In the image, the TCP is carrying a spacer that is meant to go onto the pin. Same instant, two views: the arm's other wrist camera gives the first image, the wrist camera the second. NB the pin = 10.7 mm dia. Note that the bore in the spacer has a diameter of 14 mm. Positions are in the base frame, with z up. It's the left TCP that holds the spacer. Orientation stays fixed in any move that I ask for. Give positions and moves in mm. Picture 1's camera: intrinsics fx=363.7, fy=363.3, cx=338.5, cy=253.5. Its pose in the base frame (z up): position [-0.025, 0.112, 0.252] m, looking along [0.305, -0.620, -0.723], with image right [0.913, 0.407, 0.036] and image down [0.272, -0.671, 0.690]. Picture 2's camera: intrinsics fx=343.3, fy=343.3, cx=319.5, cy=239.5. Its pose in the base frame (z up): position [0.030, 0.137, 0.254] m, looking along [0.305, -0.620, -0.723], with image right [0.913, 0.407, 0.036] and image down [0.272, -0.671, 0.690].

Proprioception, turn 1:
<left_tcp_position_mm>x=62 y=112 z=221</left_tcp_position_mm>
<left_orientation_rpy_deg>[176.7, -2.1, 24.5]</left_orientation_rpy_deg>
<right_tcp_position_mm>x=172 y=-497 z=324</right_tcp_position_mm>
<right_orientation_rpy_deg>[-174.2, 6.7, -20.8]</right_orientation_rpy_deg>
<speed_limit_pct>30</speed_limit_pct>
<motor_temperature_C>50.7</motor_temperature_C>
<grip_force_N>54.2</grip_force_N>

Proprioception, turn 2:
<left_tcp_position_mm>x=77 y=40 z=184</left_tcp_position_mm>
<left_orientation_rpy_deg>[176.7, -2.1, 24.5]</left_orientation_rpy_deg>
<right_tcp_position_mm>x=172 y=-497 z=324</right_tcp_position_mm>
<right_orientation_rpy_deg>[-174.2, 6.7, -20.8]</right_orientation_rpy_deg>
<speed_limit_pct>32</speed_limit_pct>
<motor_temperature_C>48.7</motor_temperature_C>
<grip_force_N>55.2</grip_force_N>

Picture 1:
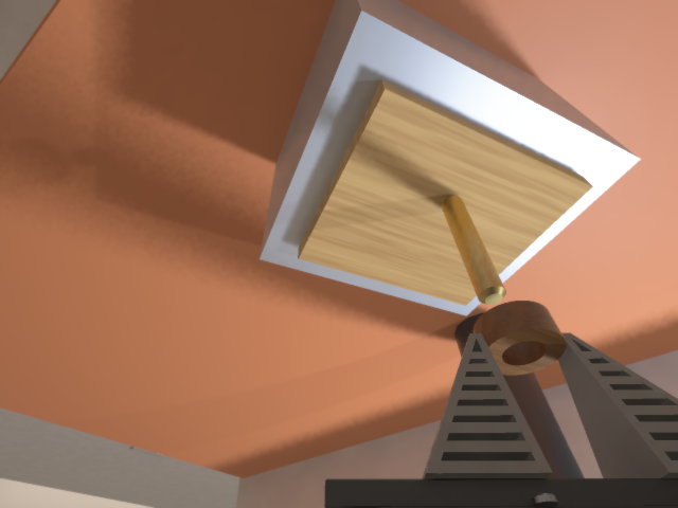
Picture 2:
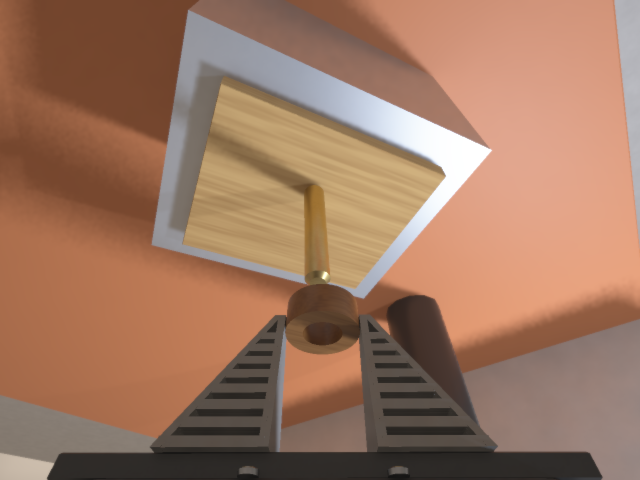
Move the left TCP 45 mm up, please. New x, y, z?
x=77 y=40 z=229
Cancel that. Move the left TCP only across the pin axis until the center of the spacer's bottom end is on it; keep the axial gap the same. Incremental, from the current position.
x=-1 y=-2 z=0
